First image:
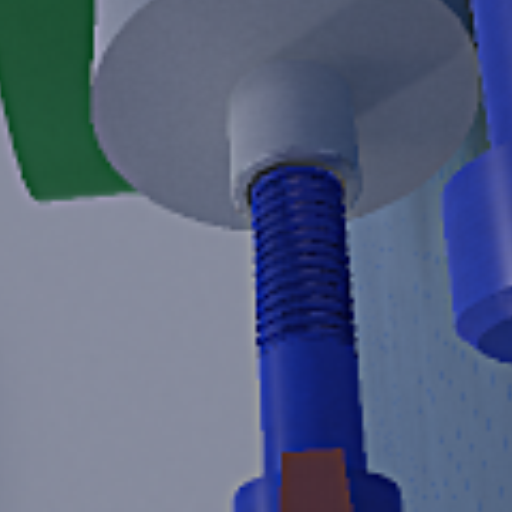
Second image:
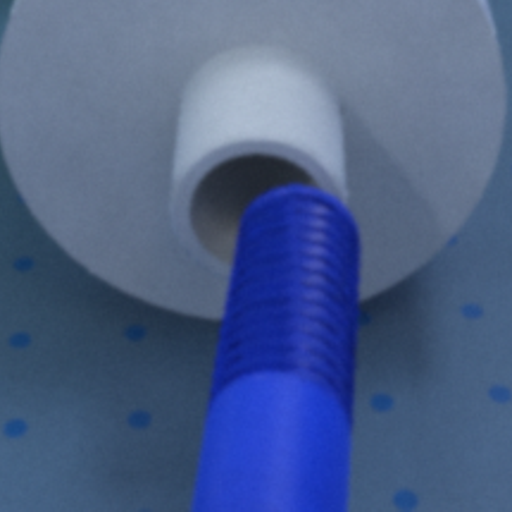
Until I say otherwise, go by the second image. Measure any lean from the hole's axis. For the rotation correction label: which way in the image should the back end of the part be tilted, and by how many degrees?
Right, 5°

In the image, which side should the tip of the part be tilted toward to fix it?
Left

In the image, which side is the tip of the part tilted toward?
Right

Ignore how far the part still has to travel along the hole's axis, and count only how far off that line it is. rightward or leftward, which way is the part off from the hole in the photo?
rightward
